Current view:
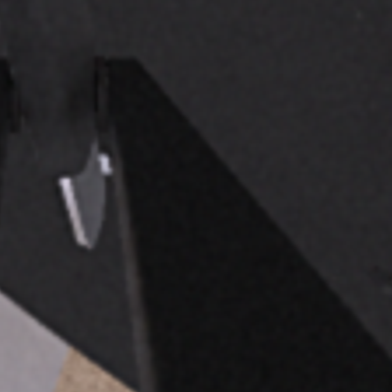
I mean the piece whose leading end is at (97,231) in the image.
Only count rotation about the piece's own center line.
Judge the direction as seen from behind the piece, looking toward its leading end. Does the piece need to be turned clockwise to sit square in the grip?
No
